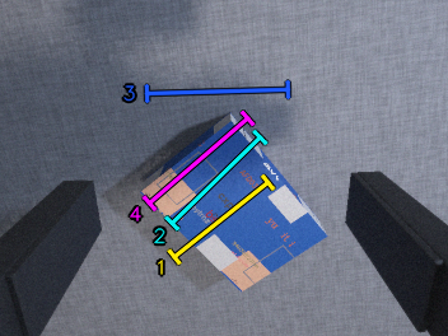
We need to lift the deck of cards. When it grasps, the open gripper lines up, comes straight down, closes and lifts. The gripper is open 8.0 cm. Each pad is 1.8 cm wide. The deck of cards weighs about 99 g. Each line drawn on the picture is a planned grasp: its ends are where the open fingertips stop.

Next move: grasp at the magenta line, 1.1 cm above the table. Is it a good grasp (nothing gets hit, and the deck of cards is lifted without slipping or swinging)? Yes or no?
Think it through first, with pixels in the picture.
Open fingertips: [149, 203] and [247, 118]
Way in: clear.
The fingers overlap it by 0.8 cm from their tips.
Width at the pads: 6.8 cm
Once gripped, the pads press on it head-on.
Weight: about 99 g
Center of mass: [235, 206], 4.0 cm horizontally from the middle of where it's gripped
The pads can hold that.
Answer: Yes
